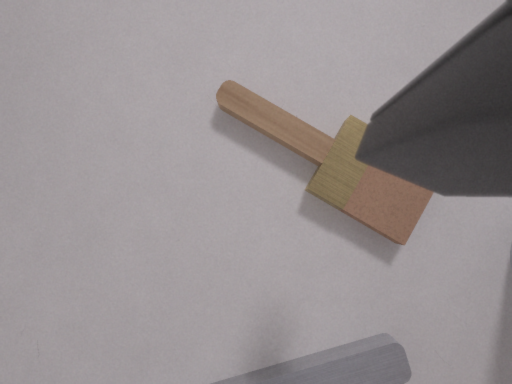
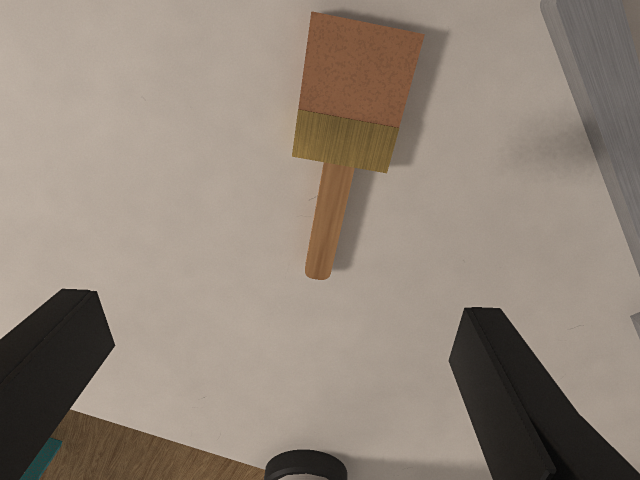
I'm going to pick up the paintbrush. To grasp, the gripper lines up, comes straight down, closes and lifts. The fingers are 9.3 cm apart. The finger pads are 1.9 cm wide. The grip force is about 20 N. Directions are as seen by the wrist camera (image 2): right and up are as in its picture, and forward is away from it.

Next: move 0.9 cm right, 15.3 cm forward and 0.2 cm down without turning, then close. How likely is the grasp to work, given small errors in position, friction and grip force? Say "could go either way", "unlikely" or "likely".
likely

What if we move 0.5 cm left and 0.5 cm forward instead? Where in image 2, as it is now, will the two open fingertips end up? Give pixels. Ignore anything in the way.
(99, 314) and (428, 329)
